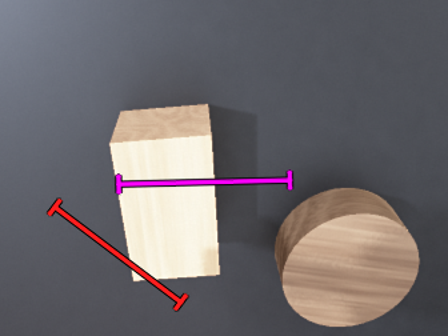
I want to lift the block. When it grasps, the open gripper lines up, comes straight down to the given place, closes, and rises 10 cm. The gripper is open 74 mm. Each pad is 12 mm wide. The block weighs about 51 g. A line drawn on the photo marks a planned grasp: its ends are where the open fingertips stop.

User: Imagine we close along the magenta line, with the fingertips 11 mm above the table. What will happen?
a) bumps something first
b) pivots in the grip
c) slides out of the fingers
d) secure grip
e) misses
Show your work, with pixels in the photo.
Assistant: Open fingertips: (118, 184) and (289, 180)
Way in: clear.
The fingers overlap it by 27 mm from their tips.
Width at the pads: 36 mm
Once gripped, the pads press on it head-on.
Weight: about 51 g
Center of mass: (170, 193), 1 mm horizontally from the middle of where it's gripped
The pads can hold that.
Answer: d
